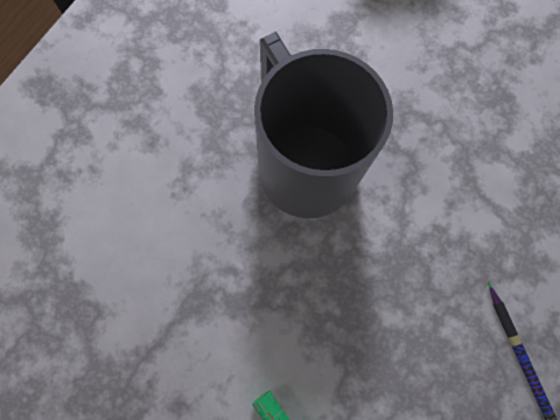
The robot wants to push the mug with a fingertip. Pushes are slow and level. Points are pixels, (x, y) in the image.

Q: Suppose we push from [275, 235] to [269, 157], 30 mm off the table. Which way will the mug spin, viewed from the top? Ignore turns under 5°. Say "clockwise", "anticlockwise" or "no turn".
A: clockwise
